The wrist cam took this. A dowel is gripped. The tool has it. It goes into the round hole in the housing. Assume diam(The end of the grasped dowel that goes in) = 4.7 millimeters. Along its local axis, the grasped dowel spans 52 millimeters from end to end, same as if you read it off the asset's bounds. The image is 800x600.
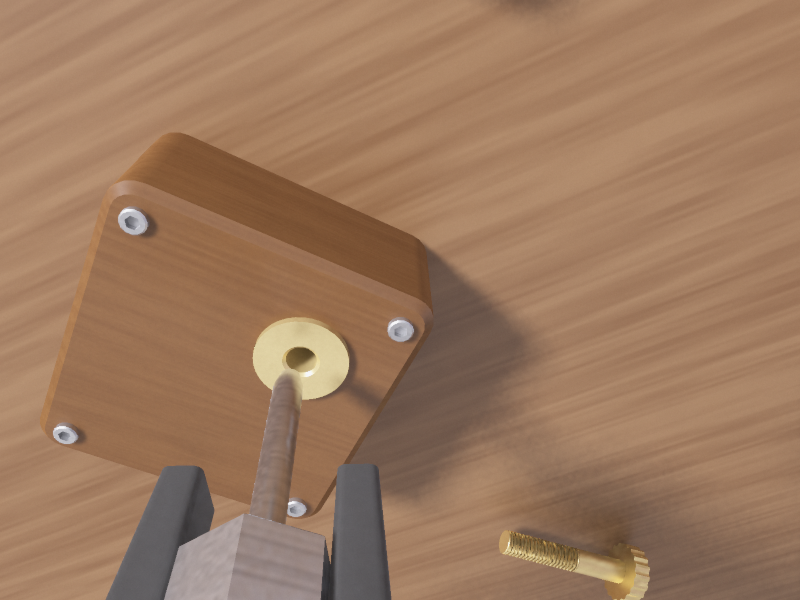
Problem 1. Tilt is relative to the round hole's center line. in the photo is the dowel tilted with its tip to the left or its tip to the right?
left

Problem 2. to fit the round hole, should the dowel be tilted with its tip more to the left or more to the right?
right

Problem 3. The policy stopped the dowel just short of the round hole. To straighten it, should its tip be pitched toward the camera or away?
Its tip should be pitched away from the camera.

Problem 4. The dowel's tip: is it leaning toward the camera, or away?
toward

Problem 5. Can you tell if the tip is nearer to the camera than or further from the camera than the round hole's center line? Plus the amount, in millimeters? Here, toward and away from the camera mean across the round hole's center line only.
1.9 mm nearer

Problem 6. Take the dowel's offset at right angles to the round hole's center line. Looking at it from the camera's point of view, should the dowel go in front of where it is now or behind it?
behind

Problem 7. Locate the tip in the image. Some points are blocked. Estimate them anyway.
[290, 376]

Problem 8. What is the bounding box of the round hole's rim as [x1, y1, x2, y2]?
[285, 349, 316, 374]

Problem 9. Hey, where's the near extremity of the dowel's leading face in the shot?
[291, 368]

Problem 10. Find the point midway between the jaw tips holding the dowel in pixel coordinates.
[274, 490]

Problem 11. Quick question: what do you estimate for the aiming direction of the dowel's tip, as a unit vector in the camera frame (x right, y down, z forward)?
[-0.04, -0.54, 0.84]

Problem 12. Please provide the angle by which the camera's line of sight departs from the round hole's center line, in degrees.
37

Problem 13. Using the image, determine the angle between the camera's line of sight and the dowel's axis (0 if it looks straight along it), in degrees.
40

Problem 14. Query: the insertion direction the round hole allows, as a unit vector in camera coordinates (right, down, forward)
[-0.02, -0.51, 0.86]

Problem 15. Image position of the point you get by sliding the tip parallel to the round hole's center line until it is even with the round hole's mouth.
[295, 351]

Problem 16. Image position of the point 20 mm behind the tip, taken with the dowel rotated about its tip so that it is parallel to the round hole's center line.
[271, 468]
